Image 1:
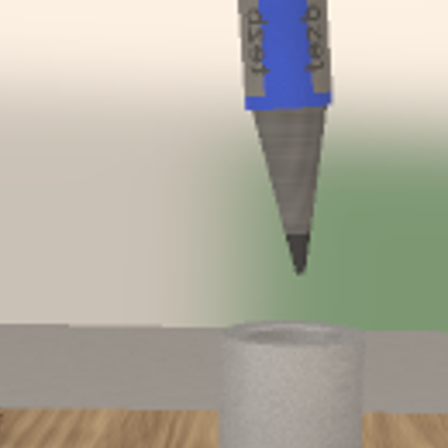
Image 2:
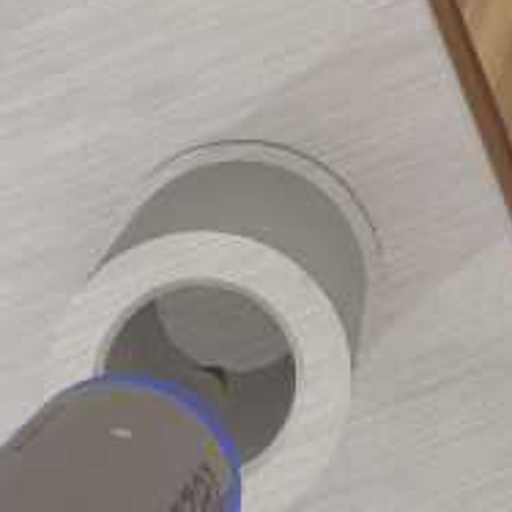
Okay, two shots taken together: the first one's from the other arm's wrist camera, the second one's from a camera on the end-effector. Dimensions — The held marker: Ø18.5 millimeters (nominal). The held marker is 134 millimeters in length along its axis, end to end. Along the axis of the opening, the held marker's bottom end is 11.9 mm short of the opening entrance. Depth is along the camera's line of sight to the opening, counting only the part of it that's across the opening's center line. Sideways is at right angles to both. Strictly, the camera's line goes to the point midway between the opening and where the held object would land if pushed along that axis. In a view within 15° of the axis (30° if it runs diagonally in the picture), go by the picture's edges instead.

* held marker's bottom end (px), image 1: (300, 274)
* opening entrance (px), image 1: (293, 332)
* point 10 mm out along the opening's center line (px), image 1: (295, 285)
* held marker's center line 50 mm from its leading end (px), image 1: (284, 38)
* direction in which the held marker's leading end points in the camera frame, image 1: [0.06, 0.99, 0.12]
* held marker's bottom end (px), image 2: (216, 374)
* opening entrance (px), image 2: (198, 384)
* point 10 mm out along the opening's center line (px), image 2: (187, 412)
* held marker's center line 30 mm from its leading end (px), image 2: (140, 470)
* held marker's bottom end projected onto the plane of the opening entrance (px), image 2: (228, 343)
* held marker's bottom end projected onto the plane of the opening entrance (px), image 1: (298, 329)
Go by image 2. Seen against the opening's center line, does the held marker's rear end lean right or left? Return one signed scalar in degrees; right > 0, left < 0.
-5
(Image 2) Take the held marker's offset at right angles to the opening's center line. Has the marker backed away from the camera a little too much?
No
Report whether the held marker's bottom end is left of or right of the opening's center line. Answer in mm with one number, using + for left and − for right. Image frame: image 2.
-1.2
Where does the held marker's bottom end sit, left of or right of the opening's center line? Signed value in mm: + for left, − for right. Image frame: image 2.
-1.2
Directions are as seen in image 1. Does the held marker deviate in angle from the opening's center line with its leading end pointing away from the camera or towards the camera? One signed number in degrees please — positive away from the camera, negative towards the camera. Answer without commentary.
2
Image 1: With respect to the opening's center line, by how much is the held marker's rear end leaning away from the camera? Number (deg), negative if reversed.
-2
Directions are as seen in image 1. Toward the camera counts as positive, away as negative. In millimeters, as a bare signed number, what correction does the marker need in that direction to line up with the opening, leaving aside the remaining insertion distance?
4.8
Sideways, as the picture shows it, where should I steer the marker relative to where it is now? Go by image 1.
Further left
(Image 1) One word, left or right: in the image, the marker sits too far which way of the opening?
right
